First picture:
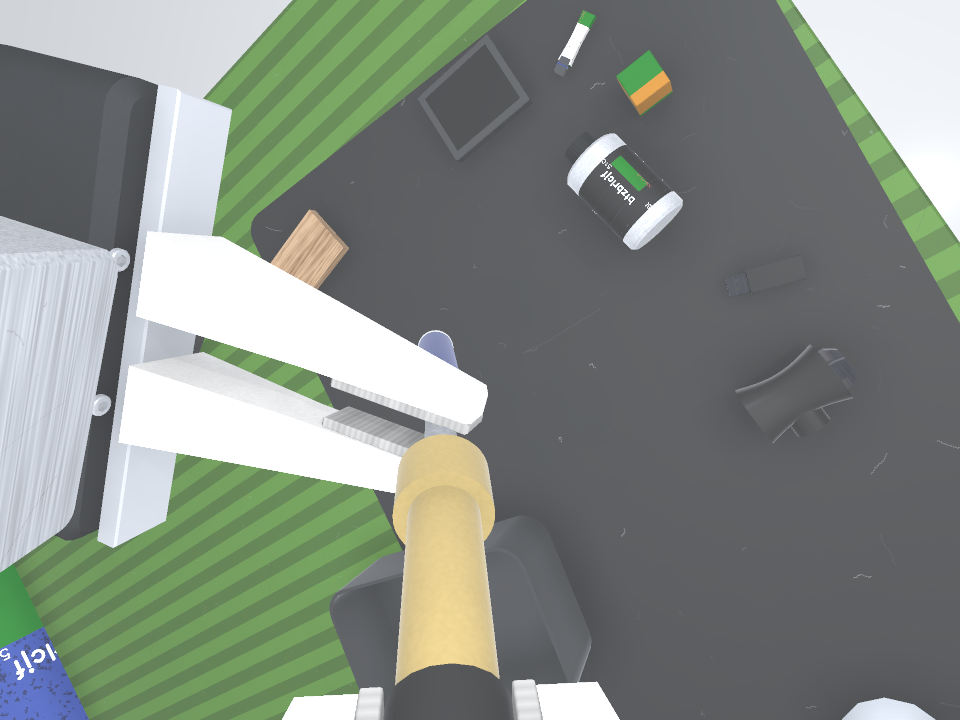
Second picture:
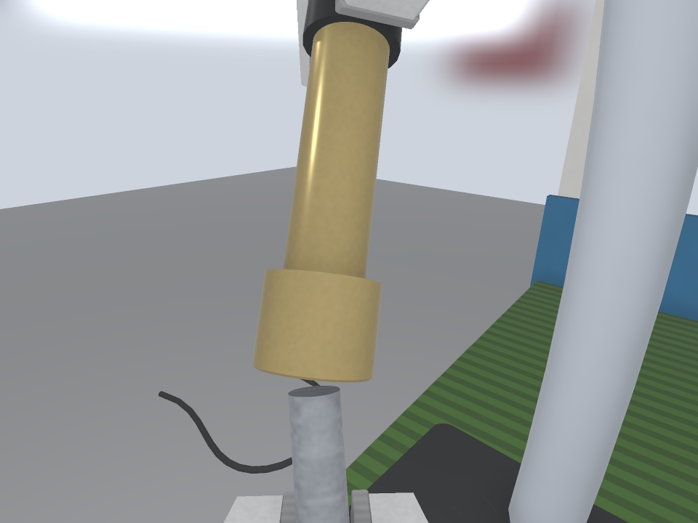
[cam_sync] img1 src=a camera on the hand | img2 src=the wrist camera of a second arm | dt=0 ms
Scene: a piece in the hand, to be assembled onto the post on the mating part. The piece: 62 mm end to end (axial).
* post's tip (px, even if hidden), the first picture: (442, 468)
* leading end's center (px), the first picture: (443, 474)
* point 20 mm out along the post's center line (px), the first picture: (445, 517)
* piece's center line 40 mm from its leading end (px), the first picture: (447, 664)
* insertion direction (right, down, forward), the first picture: [-0.08, -0.17, 0.98]
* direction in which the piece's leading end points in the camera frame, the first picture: [-0.07, -0.35, 0.93]
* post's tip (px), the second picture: (314, 391)
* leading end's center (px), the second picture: (313, 371)
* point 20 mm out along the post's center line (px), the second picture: (304, 240)
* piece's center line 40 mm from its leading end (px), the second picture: (346, 89)
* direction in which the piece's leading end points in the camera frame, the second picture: [-0.11, 0.99, -0.13]
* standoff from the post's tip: 2 mm
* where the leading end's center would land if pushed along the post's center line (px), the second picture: (314, 390)
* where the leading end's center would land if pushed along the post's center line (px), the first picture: (443, 469)
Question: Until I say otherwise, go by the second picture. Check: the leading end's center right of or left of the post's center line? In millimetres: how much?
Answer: 0 mm
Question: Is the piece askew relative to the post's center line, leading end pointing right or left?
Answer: left
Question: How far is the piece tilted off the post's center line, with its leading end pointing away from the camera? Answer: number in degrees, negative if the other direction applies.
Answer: -2
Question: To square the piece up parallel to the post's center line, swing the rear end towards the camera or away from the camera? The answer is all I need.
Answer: towards
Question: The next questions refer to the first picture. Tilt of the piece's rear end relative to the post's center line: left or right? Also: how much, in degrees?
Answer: left, 1°
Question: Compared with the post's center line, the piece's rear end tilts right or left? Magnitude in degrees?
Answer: left, 1°
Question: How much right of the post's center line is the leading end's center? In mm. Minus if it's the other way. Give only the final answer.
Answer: 0
